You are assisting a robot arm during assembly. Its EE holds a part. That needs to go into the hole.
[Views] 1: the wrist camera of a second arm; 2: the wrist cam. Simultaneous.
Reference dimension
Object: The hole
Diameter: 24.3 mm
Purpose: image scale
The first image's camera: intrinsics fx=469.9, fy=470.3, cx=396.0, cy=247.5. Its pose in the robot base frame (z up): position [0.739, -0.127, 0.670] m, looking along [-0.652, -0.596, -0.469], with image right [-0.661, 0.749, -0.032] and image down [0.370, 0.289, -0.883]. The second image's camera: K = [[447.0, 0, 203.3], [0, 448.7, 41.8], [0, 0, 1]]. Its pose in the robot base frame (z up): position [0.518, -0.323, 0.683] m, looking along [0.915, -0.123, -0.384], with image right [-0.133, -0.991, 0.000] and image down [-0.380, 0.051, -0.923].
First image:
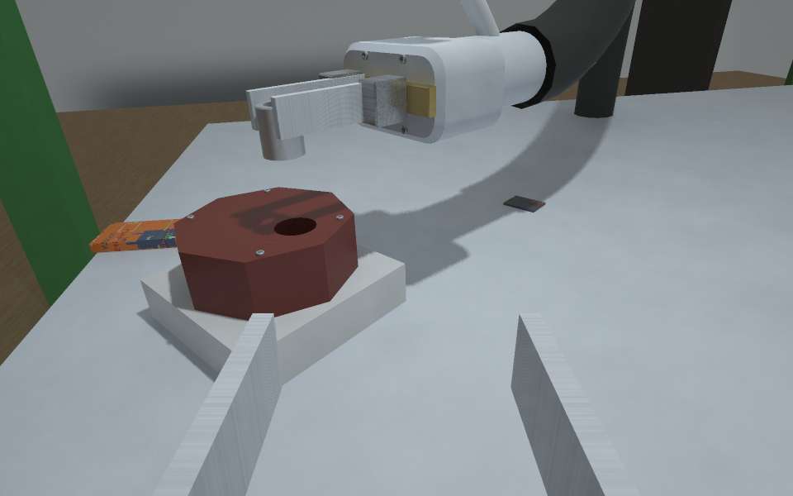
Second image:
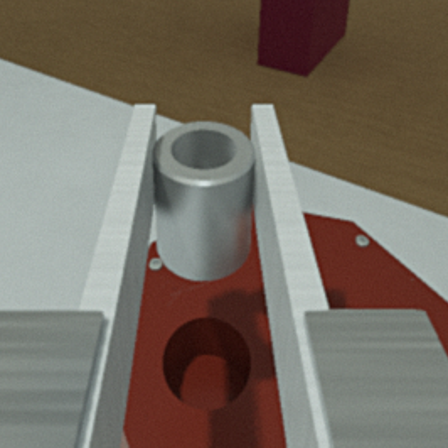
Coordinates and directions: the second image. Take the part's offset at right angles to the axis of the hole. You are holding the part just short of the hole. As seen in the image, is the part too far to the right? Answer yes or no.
No

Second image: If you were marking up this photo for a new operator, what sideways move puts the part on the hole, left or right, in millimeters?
Right, 1 mm
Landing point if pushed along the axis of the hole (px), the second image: (203, 357)
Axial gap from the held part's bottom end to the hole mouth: 43 mm

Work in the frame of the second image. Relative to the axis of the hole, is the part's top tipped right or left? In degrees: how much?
0 degrees

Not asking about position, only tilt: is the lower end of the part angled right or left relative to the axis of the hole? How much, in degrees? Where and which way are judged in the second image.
0 degrees
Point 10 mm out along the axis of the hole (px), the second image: (206, 334)
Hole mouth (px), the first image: (295, 226)
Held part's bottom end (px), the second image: (203, 240)
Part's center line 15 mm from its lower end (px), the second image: (203, 189)
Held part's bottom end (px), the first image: (284, 154)
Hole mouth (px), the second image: (206, 359)

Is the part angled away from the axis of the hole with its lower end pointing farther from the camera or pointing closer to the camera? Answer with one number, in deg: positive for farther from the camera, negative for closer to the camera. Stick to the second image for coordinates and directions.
0
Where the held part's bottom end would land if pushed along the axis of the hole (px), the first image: (295, 227)
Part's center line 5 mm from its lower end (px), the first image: (283, 145)
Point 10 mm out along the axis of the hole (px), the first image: (293, 210)
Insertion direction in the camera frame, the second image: [0.00, 0.92, 0.38]
